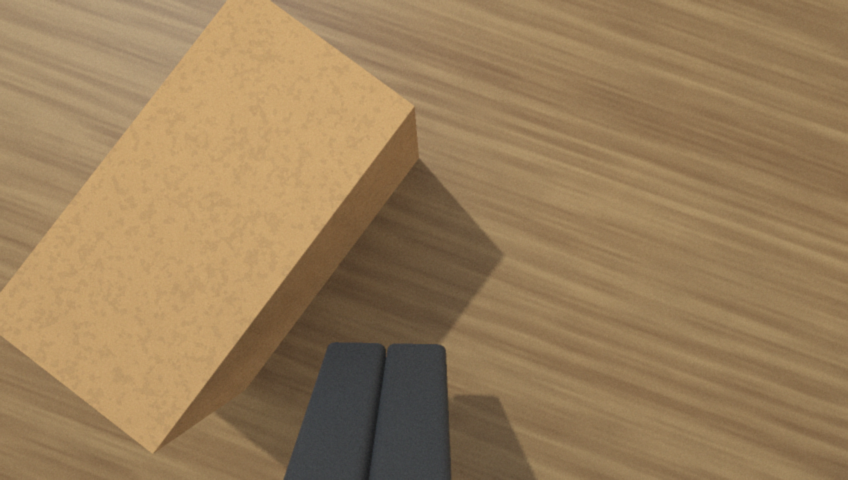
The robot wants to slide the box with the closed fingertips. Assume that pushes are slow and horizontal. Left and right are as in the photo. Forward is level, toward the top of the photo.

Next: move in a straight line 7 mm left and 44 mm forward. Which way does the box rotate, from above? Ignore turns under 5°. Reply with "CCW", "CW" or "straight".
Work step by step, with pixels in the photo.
The push goes from (387, 375) to (354, 150).
In the photo, it goes mostly up.
The center of mass is at (244, 222). Projected to the push's height, it's at (239, 220).
The push's line passes right of the center of mass.
Pushing up, right of the center of mass, turns it counterclockwise.
Answer: CCW

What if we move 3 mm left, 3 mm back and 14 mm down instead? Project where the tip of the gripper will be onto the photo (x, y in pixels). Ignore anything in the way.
(380, 374)

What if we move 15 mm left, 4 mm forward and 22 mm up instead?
(272, 381)
